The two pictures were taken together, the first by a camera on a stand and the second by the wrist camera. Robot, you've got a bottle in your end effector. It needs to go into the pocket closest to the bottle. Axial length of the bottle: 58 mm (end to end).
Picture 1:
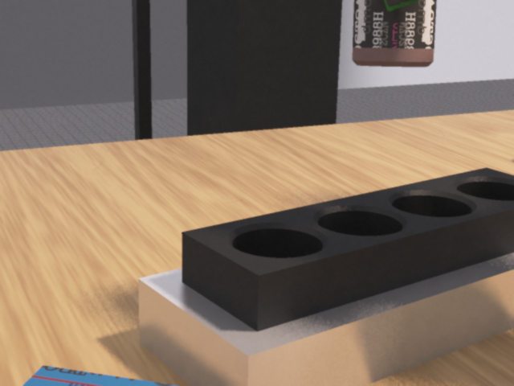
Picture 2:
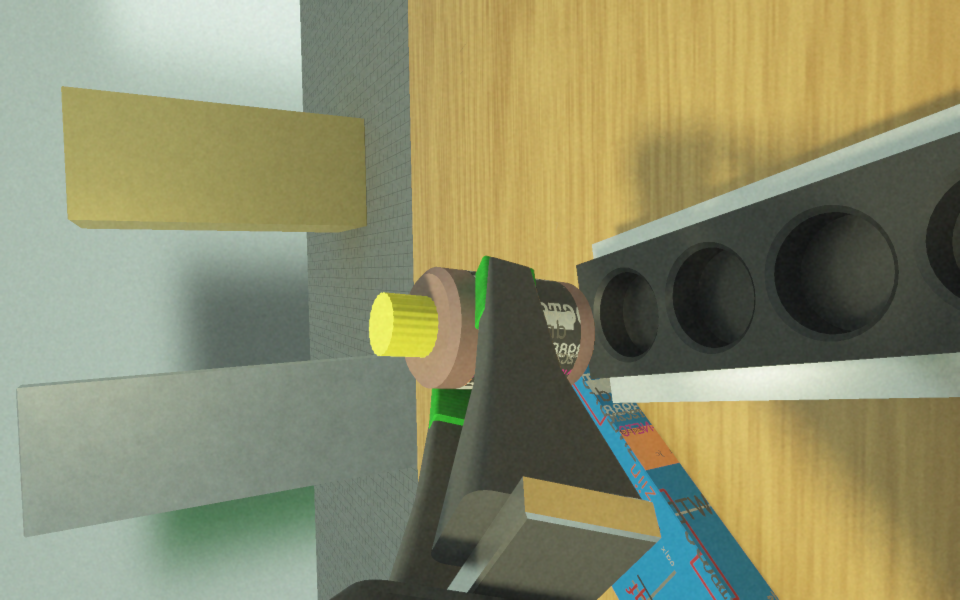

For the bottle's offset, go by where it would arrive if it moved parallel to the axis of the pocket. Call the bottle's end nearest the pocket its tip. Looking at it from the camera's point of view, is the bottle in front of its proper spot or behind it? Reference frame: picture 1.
front
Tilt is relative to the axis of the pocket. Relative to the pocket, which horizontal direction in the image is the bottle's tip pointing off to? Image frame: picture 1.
Right
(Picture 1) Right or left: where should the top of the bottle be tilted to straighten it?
right
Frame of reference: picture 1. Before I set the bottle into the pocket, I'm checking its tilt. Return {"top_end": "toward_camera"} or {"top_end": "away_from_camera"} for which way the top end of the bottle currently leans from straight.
{"top_end": "away_from_camera"}
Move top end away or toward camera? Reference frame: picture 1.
toward
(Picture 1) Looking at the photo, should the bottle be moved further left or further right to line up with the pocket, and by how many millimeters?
Further left, 9 mm
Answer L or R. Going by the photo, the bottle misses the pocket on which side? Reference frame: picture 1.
R
